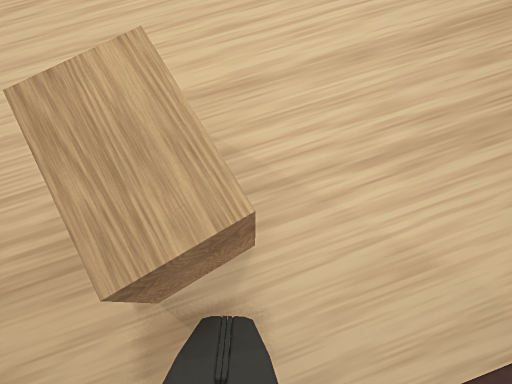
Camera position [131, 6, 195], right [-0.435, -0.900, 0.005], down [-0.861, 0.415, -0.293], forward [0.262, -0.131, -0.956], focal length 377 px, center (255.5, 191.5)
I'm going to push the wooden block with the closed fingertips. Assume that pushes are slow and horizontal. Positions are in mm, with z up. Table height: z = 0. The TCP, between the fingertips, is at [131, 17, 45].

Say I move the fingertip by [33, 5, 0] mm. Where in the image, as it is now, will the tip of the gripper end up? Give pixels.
[180, 246]

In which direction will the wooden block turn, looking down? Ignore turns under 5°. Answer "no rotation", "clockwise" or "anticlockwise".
no rotation
